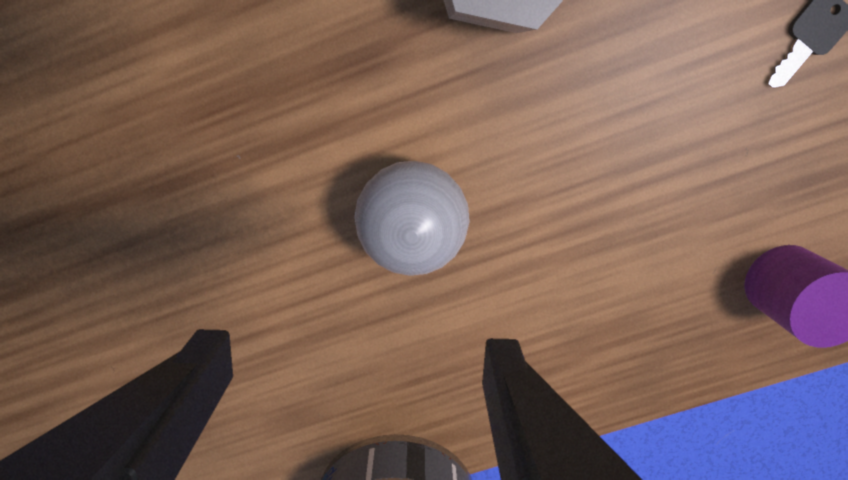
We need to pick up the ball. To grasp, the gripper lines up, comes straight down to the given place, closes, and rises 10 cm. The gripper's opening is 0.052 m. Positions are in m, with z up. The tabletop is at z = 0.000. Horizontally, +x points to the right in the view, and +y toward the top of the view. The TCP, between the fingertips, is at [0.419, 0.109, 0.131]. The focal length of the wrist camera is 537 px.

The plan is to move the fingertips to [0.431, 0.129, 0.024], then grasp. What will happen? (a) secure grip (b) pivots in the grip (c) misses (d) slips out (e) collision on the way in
d

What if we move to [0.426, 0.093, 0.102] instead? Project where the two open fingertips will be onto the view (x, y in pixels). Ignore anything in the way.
[297, 348] and [492, 354]

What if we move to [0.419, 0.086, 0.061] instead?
[306, 303] and [457, 308]

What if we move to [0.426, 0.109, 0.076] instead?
[313, 258] and [485, 264]

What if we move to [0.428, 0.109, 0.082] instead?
[315, 265] and [492, 271]
